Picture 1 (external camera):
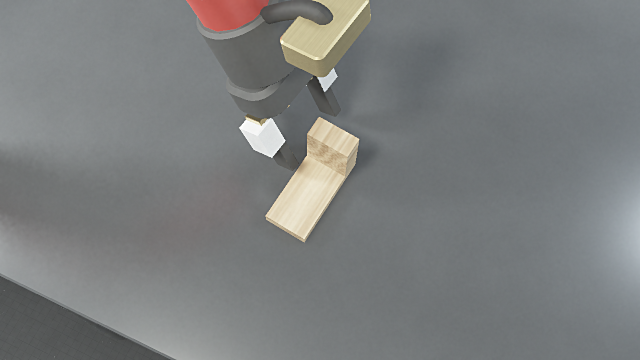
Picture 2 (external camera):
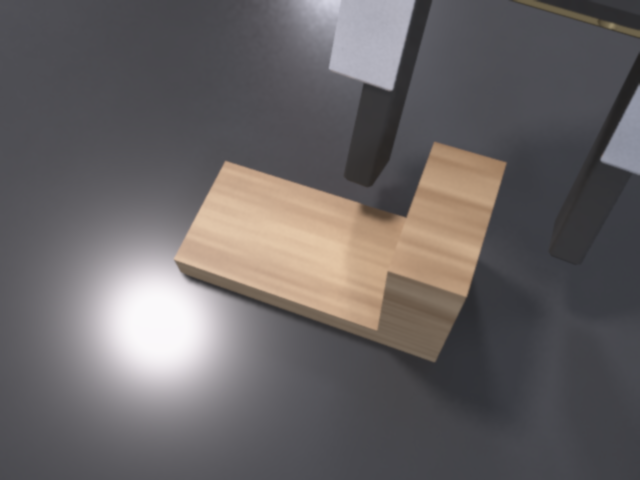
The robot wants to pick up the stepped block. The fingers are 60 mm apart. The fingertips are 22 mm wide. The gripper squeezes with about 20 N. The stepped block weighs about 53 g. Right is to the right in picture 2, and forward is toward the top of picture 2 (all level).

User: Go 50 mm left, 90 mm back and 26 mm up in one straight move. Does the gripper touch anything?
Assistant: No.
